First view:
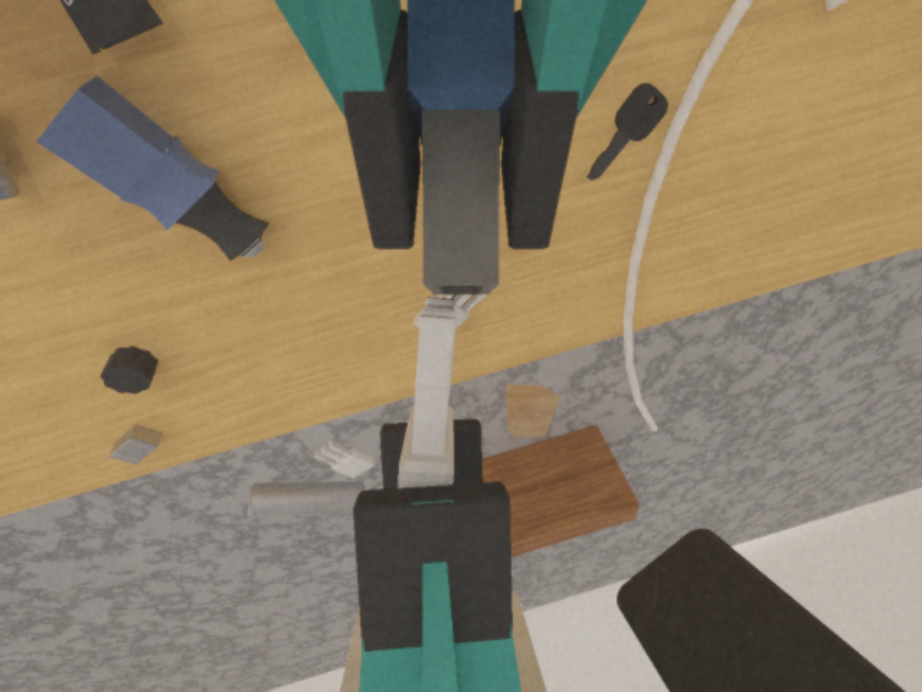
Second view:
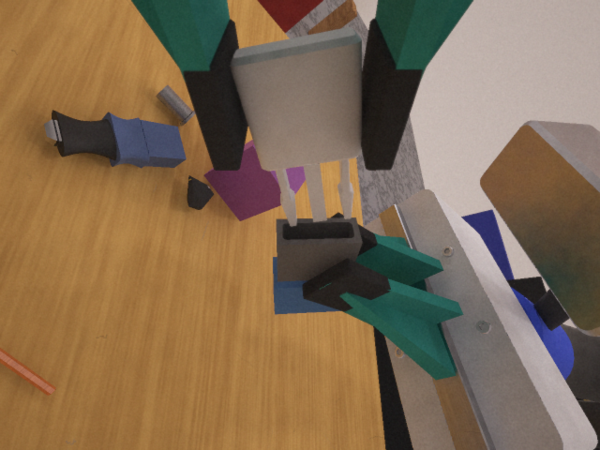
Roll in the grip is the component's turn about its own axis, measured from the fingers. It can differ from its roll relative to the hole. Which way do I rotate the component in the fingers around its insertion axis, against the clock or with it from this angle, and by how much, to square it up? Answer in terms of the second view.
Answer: With the clock, 2°

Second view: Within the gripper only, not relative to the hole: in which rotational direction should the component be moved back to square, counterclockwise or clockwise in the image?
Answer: Clockwise

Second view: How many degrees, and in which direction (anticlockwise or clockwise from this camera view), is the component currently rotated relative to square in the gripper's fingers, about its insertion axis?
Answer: 2°, anticlockwise

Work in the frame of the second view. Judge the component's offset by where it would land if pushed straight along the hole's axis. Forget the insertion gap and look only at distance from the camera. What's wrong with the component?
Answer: Too far from the camera.

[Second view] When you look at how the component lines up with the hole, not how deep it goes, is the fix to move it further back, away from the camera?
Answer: No

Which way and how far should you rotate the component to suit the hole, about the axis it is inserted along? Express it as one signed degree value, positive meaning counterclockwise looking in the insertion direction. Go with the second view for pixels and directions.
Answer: +2°

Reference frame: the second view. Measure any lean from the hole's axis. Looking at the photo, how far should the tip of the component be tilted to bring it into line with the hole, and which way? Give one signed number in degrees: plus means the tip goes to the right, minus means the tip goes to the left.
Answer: -12°

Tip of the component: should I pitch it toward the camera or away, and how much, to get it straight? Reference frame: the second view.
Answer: Away, 2°

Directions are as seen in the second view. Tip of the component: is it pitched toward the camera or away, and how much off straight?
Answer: Toward, 2°

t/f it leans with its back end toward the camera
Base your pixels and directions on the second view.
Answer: false
